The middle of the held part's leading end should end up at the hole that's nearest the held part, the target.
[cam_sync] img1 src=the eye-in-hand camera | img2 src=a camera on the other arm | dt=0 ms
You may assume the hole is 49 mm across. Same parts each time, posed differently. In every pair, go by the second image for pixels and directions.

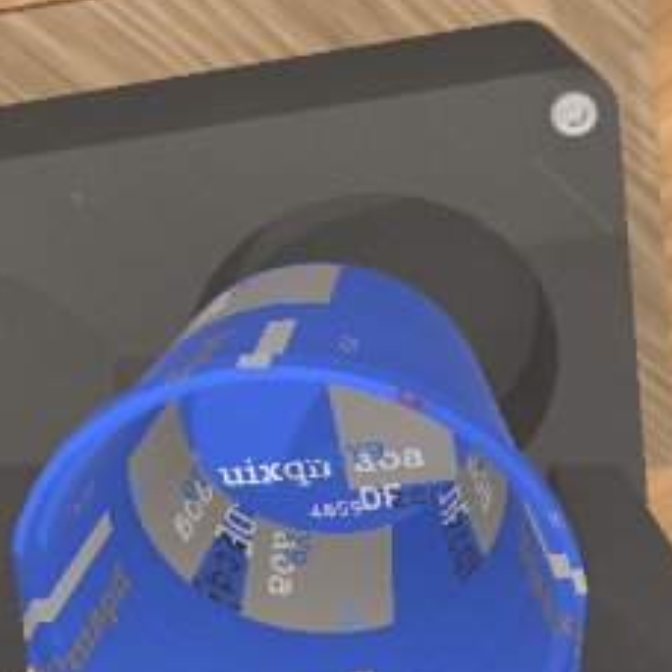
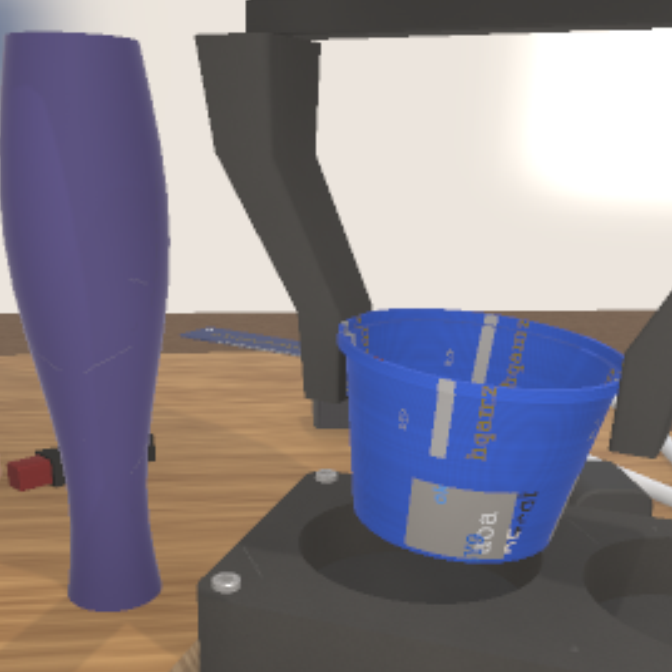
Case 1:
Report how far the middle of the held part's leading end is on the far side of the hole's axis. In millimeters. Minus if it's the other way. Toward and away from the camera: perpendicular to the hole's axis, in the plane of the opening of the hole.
-1.4
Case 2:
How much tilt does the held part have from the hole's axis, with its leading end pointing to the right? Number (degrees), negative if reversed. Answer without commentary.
-4
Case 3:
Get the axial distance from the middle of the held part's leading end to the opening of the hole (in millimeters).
7.9

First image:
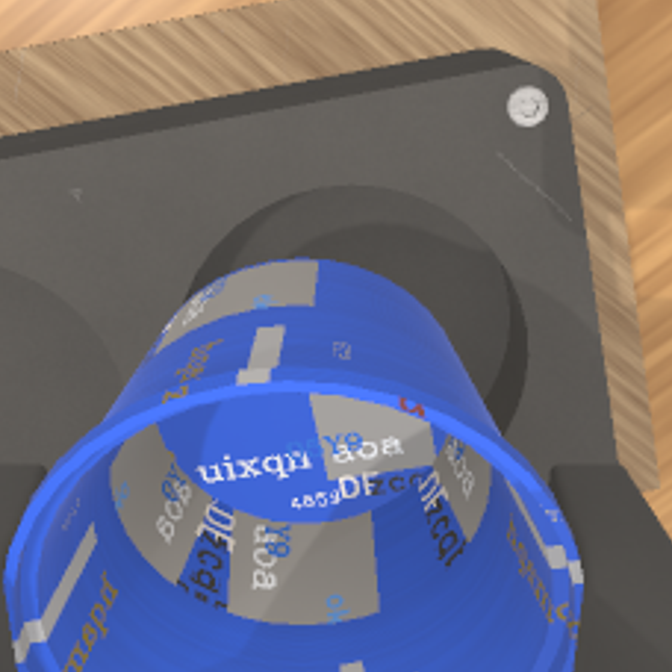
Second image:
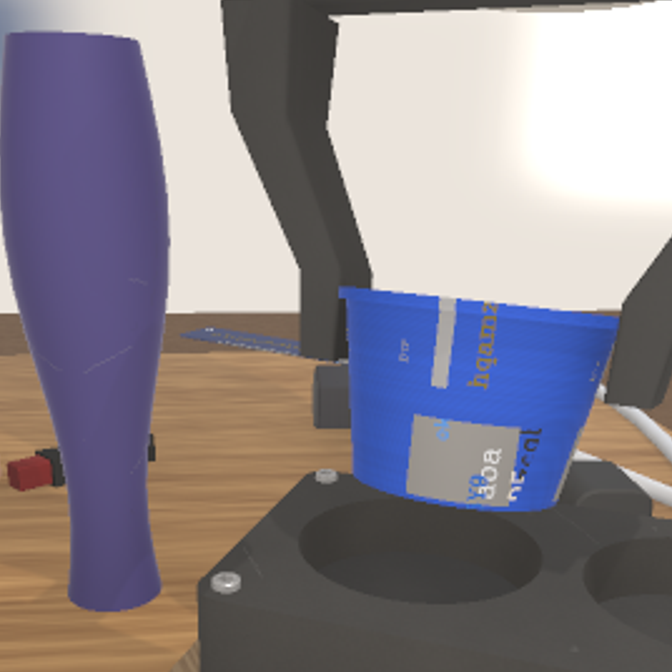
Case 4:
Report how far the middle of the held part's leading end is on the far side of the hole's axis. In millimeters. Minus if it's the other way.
-2.8
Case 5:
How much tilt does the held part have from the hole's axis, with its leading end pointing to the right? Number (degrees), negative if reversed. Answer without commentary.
-3
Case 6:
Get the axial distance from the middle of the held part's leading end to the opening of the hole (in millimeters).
14.6

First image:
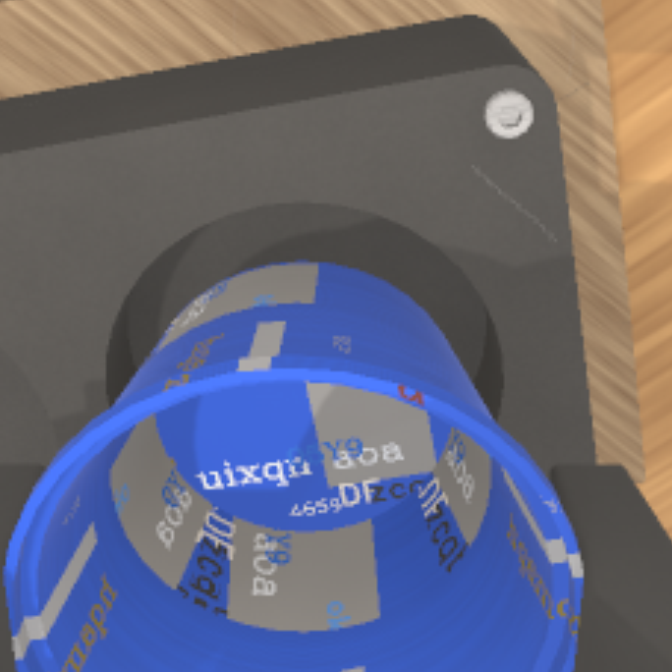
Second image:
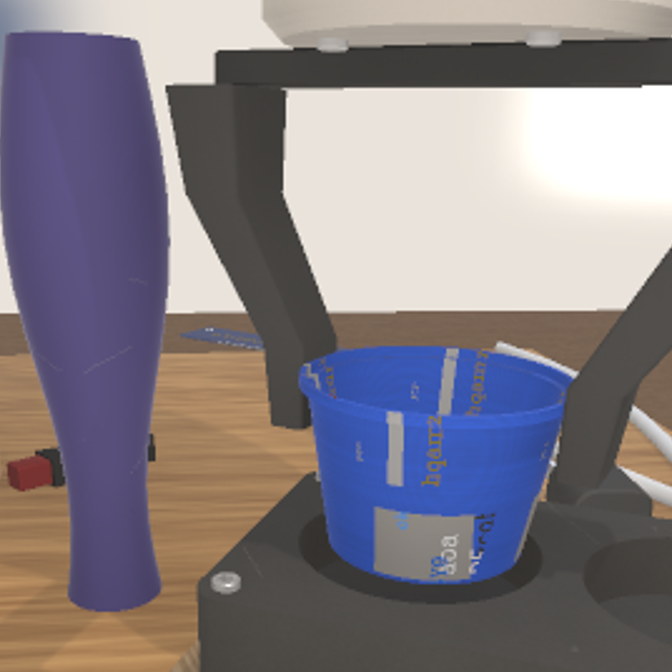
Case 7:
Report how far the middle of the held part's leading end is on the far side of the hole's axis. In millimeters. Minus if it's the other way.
2.2
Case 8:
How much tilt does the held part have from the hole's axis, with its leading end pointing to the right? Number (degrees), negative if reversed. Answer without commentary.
0
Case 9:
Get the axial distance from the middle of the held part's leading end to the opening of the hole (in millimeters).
0.1
